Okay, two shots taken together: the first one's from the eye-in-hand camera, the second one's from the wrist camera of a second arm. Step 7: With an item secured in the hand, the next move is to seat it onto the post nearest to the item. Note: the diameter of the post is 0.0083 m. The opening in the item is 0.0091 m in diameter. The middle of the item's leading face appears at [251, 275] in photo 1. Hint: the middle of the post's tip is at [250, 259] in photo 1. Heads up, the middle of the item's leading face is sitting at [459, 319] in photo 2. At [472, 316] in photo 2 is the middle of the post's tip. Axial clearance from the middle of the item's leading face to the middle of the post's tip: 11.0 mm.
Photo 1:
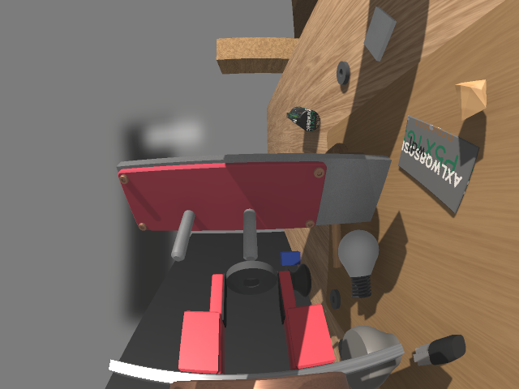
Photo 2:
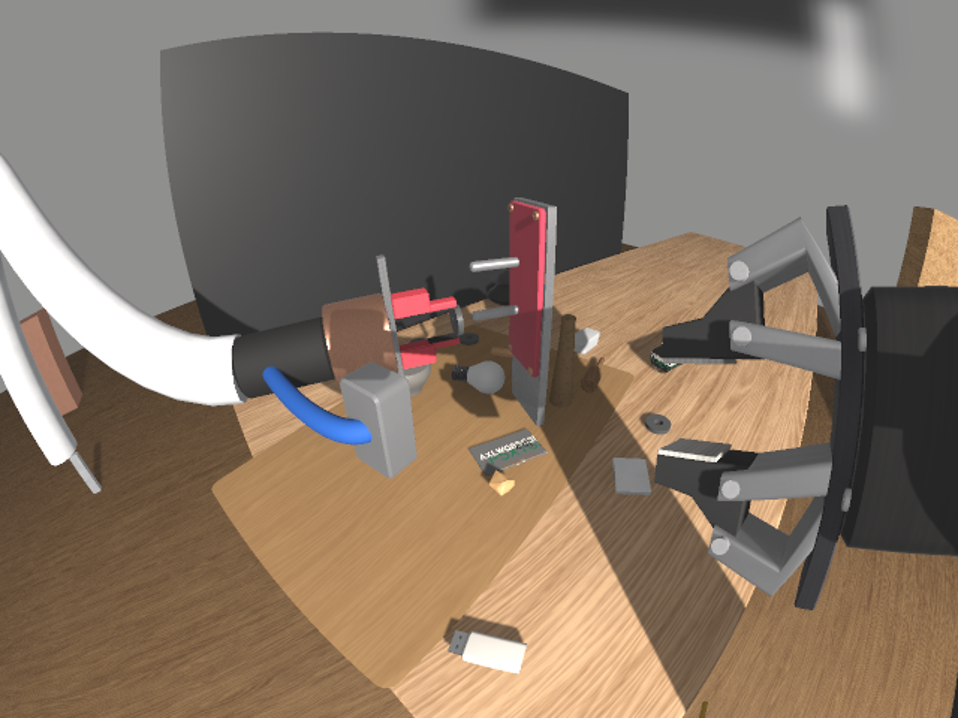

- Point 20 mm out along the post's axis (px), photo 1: [251, 289]
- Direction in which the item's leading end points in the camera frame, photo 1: [-0.07, -0.57, 0.82]
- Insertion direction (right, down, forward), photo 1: [-0.04, -0.58, 0.81]
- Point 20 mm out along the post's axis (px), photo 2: [448, 320]
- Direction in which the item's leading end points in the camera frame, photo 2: [0.94, -0.22, 0.27]
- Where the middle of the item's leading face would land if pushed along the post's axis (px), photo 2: [472, 316]
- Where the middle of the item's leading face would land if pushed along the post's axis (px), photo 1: [250, 259]
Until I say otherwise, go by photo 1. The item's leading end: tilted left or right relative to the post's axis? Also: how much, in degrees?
Left, 2°
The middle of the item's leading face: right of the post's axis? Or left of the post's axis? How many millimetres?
Right, 0.2 mm
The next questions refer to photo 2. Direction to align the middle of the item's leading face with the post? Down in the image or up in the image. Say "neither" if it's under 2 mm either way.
neither
